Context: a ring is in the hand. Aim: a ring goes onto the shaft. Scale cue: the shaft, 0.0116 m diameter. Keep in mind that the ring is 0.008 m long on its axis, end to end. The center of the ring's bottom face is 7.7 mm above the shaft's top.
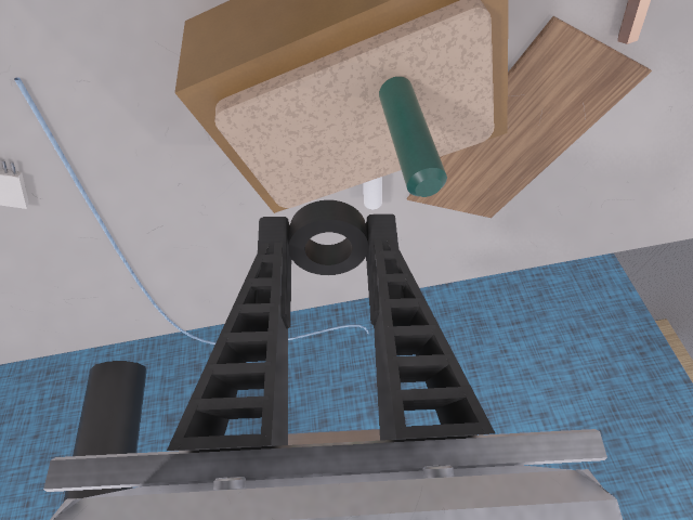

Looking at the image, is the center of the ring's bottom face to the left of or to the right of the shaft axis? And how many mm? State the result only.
29.4 mm left
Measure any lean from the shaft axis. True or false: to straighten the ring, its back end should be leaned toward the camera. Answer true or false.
false
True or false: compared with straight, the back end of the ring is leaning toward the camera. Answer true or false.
true
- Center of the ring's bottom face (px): (328, 228)
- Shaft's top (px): (428, 187)
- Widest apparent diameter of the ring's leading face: 76 px
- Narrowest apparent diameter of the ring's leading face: 55 px
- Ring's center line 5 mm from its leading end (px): (328, 242)
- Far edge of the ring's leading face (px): (337, 253)
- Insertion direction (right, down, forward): [-0.15, -0.83, 0.54]
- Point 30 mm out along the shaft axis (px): (460, 280)
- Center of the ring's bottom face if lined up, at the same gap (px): (435, 209)
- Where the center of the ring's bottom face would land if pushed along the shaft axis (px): (324, 207)
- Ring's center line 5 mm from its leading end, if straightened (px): (330, 243)
